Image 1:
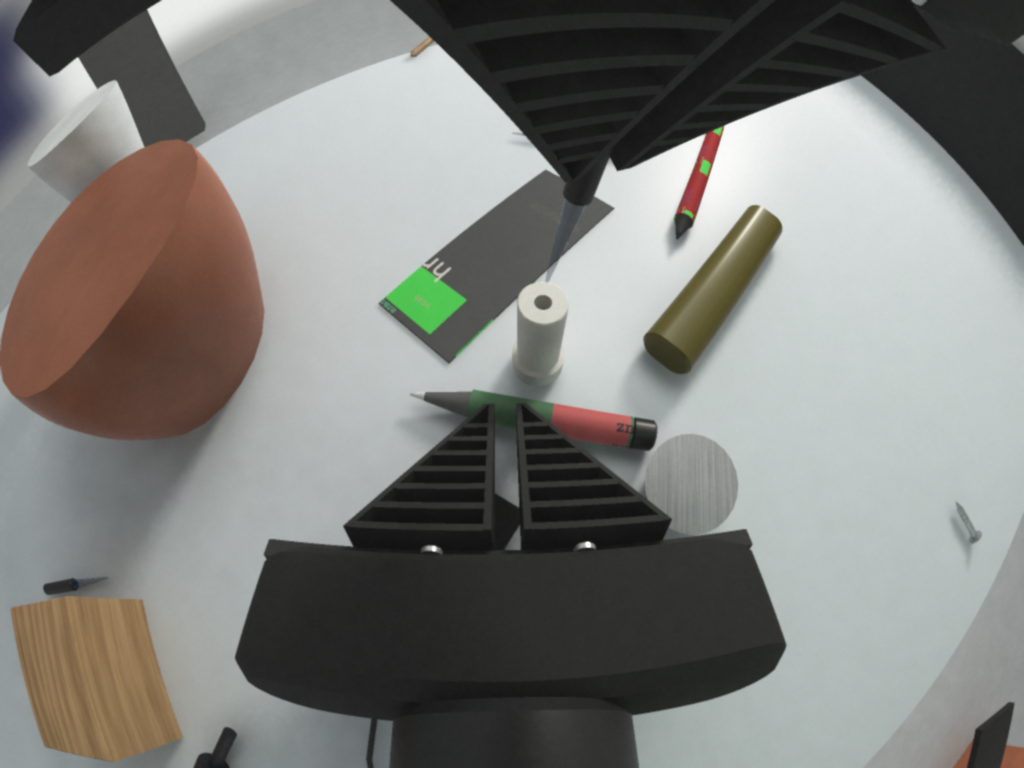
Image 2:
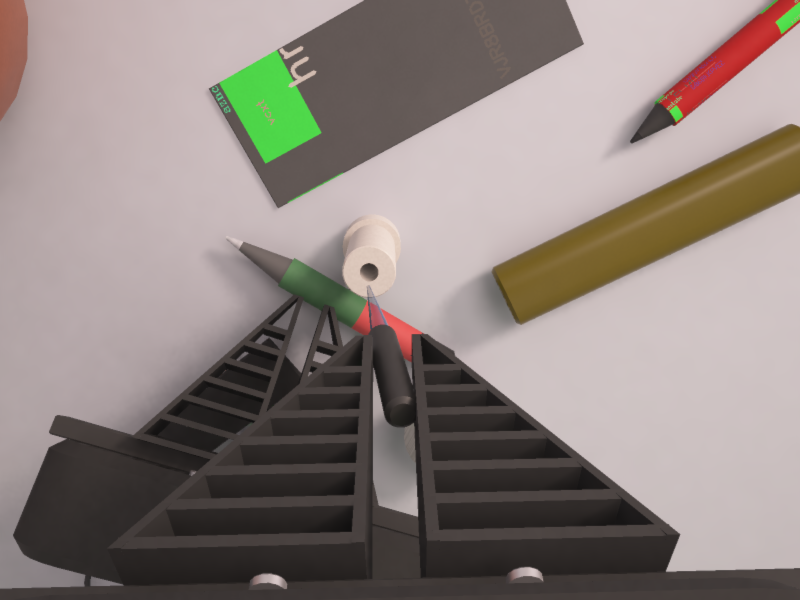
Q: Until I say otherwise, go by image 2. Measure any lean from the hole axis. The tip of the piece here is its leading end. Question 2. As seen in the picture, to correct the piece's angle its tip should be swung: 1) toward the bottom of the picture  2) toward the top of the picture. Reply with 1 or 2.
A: 1
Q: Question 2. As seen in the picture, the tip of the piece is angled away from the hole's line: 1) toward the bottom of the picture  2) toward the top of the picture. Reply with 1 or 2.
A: 2
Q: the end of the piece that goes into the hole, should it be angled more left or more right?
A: right
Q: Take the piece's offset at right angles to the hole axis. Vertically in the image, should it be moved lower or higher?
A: Higher
